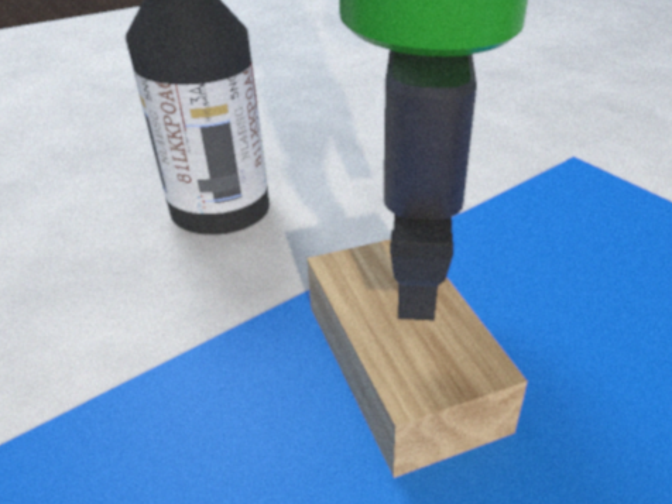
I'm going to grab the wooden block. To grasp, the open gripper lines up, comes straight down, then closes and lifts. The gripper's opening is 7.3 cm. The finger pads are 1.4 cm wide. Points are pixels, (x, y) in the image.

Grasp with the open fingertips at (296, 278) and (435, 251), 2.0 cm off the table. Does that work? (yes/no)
yes
